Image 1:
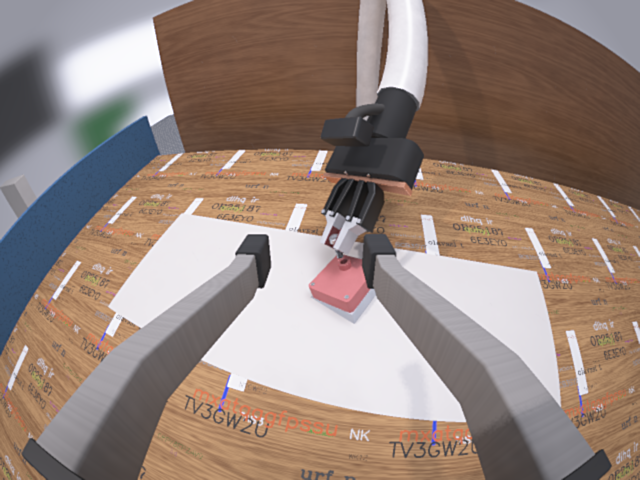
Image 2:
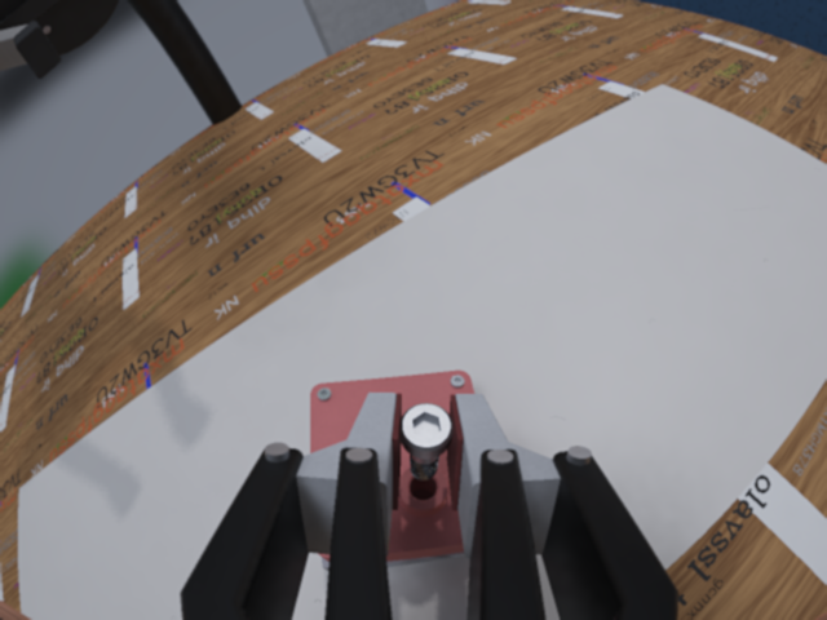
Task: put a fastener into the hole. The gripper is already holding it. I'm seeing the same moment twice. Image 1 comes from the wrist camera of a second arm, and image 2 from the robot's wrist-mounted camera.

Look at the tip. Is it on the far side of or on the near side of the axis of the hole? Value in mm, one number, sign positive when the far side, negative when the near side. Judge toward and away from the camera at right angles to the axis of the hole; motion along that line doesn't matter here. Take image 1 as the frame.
-2
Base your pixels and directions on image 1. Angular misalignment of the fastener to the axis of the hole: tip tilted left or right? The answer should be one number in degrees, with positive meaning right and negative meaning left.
0
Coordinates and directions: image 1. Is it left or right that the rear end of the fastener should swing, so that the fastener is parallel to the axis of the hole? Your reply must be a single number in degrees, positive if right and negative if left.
0
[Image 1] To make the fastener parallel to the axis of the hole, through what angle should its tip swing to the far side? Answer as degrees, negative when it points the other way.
0
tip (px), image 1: (340, 256)
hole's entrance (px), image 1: (343, 261)
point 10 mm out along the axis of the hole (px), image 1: (341, 254)
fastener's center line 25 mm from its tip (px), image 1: (335, 239)
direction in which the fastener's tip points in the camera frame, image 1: [0.27, 0.80, 0.54]
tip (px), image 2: (423, 467)
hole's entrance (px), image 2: (423, 486)
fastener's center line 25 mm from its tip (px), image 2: (426, 431)
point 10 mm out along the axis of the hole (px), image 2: (424, 476)
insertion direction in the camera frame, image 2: [-0.01, 0.66, 0.75]
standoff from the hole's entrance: 9 mm
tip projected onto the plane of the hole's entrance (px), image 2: (422, 478)
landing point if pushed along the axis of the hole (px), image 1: (342, 262)
